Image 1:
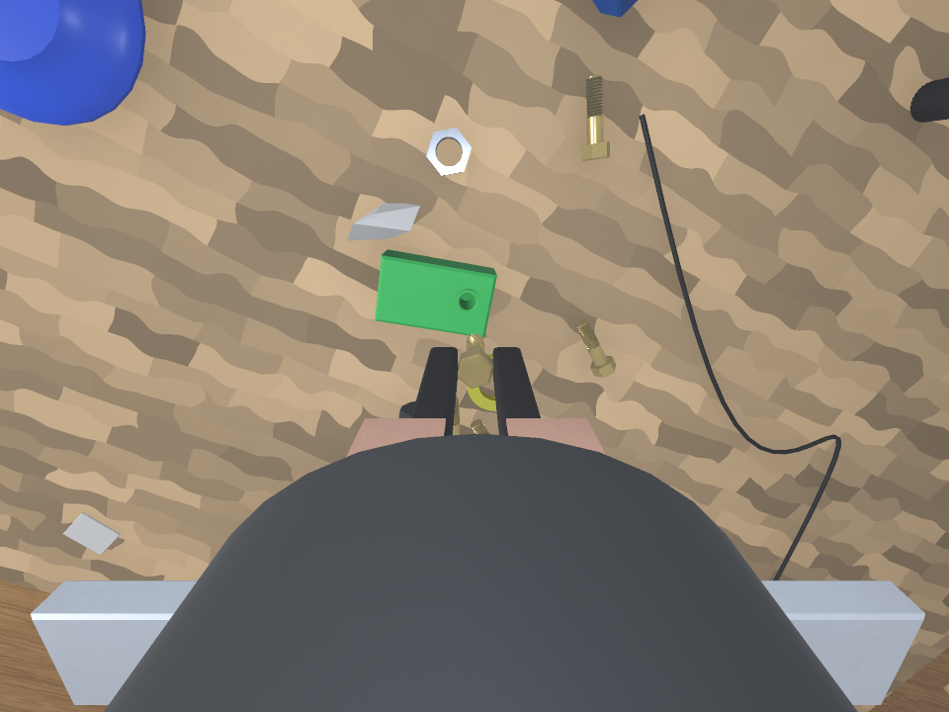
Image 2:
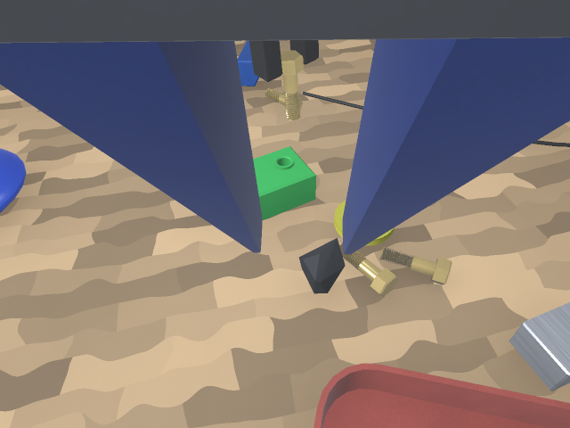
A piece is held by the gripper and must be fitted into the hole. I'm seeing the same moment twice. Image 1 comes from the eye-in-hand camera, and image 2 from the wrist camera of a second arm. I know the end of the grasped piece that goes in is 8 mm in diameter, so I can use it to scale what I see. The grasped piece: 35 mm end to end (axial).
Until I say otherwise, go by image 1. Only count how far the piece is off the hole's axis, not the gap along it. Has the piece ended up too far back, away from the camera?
Yes
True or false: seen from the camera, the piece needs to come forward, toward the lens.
True
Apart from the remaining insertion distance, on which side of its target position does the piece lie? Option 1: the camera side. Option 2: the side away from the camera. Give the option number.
2
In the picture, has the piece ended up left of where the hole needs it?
No
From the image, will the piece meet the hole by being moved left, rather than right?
Yes
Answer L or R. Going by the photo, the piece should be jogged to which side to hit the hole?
L
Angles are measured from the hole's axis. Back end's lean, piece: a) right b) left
b
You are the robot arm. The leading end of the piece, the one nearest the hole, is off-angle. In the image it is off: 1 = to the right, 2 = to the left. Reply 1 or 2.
1
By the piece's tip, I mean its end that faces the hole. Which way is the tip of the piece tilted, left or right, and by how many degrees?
Right, 2 degrees
